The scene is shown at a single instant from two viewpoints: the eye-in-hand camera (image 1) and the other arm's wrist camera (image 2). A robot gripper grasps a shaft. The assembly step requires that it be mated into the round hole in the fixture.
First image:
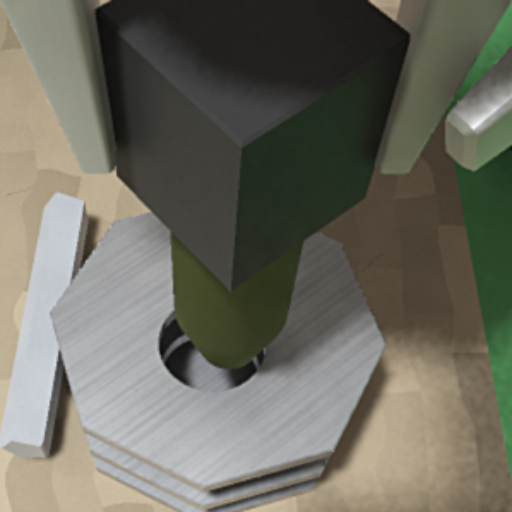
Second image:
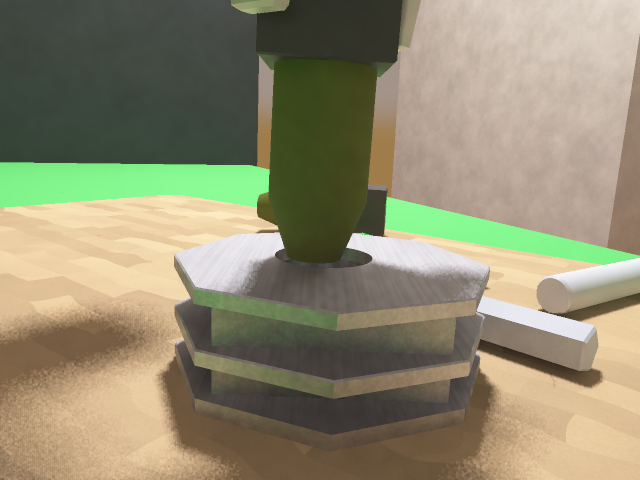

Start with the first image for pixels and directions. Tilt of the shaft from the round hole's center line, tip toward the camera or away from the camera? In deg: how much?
Toward, 1°
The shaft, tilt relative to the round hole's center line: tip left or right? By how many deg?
Right, 1°
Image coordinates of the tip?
(228, 343)
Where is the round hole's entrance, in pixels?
(212, 343)
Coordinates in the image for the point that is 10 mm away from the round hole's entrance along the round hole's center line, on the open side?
(213, 319)
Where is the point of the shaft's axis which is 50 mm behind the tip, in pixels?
(241, 183)
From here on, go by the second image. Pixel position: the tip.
(313, 256)
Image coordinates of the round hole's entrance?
(323, 255)
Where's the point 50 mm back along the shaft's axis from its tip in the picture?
(326, 60)
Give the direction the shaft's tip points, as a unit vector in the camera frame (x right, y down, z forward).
[-0.06, 0.98, 0.20]
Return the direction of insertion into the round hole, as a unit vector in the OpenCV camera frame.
[-0.04, 0.98, 0.20]
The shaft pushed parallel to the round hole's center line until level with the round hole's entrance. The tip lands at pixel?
(313, 257)
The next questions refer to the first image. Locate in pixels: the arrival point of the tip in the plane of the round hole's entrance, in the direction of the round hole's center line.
(228, 344)
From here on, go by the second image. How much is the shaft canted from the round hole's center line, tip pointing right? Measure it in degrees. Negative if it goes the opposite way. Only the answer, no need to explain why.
-1
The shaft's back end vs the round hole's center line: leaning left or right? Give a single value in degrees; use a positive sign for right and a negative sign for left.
1
